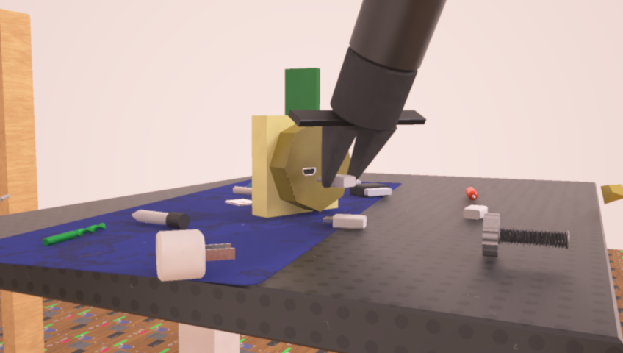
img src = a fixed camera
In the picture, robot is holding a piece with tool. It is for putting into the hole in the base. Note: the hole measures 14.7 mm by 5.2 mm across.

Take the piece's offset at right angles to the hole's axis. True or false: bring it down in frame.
False
